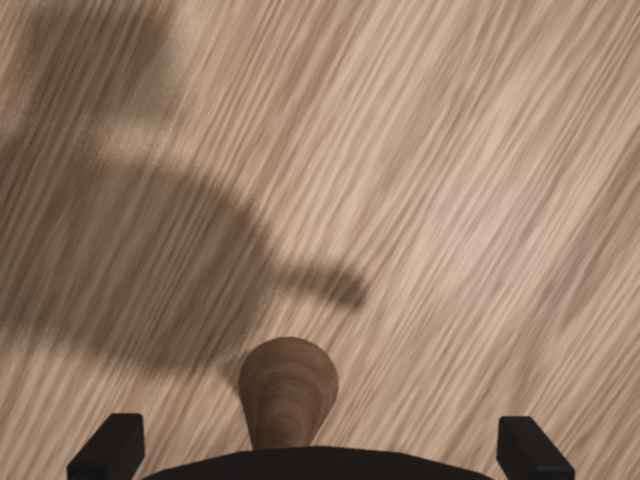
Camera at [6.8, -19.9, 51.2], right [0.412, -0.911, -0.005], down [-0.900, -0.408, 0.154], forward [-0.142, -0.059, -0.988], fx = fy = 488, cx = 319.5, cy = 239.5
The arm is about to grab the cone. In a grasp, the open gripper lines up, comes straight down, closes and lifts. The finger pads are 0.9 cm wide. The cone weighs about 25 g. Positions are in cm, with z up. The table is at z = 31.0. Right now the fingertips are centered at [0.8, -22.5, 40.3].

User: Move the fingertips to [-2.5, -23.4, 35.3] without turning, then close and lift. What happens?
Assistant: It's held firmly, and lifts cleanly.

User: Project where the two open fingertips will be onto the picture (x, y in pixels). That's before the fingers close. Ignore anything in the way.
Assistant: [185, 448] and [425, 449]

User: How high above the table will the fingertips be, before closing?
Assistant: 4.3 cm
